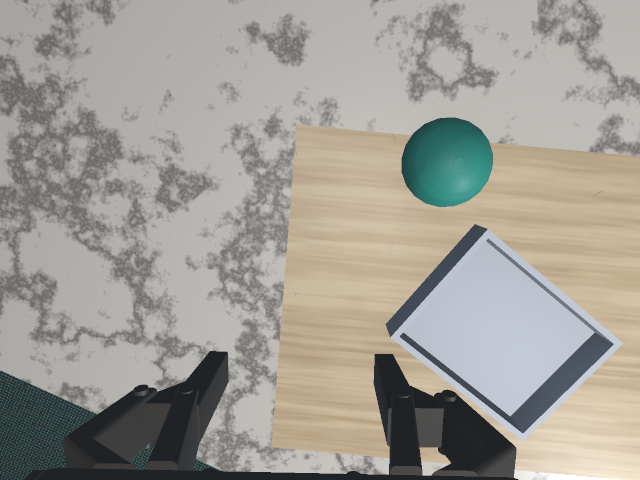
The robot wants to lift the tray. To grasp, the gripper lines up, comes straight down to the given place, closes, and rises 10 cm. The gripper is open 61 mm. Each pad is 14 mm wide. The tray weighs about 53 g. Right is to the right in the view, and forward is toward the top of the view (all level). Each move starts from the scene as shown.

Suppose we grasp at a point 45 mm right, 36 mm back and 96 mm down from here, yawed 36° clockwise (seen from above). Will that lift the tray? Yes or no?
No

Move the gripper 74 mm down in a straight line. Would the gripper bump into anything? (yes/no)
no

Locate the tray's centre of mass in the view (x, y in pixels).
(496, 331)

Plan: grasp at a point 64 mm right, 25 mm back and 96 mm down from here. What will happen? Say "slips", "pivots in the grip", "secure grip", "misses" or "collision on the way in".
secure grip

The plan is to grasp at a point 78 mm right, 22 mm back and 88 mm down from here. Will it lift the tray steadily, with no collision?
Yes

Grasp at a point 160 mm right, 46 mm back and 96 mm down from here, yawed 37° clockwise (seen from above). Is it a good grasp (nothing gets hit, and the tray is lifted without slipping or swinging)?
Yes

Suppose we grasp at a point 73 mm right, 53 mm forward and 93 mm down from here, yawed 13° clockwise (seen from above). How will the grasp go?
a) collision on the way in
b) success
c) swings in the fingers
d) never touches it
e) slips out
a

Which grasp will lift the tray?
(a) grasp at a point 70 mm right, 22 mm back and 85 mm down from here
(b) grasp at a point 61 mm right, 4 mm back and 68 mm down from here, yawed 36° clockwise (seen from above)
(a)

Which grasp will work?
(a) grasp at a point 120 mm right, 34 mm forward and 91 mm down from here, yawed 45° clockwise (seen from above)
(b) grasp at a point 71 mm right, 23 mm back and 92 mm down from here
(b)
